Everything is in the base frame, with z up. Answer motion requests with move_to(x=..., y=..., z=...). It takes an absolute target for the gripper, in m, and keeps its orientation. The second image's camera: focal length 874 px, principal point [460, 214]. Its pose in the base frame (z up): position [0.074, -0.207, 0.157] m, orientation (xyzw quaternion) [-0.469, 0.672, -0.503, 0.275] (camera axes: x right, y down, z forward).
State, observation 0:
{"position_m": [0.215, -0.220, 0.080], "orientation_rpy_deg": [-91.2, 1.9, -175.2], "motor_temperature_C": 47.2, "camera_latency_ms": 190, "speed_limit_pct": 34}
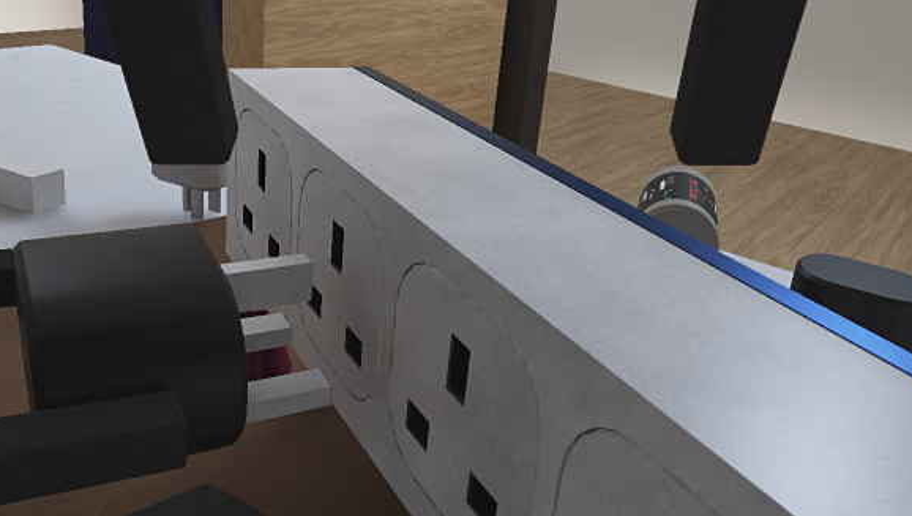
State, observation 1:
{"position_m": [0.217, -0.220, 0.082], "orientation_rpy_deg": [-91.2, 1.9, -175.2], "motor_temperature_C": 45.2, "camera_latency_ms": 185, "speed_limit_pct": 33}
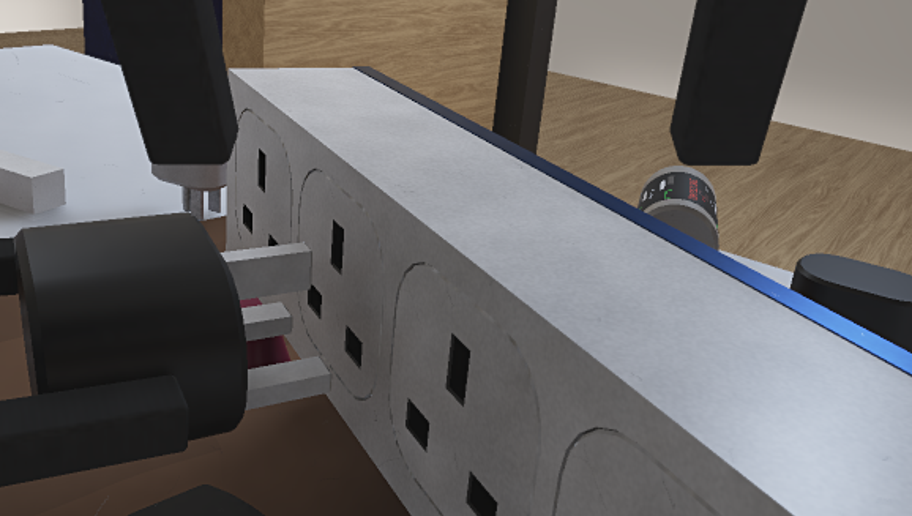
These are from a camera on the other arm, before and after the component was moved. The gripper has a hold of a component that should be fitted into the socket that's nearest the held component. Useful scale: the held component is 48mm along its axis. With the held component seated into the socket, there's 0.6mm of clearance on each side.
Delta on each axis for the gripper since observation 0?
[0.002, 0.000, 0.002]
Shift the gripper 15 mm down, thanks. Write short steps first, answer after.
Now at [0.217, -0.220, 0.082]
Move by [0.000, 0.000, -0.015]
x: 0.217 + 0.000 = 0.217
y: -0.220 + 0.000 = -0.220
z: 0.082 - 0.015 = 0.067
Answer: move_to(x=0.217, y=-0.220, z=0.067)
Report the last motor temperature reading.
45.2 C
